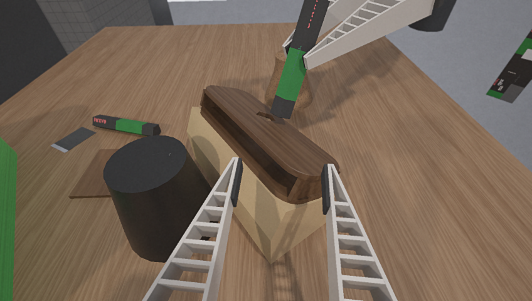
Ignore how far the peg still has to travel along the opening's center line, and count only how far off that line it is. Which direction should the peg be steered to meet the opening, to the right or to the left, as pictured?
It should be steered to the left.

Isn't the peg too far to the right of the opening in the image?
Yes

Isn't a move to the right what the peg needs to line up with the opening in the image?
No

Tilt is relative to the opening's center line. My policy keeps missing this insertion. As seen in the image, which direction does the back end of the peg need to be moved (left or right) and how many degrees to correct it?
Right, 4.1 degrees

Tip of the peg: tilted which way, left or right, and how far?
4.1° to the right

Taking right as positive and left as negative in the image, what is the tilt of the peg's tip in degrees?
4.1°

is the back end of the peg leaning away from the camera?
yes

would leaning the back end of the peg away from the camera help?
no

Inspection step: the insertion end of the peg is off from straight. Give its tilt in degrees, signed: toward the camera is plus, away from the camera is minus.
4.2°
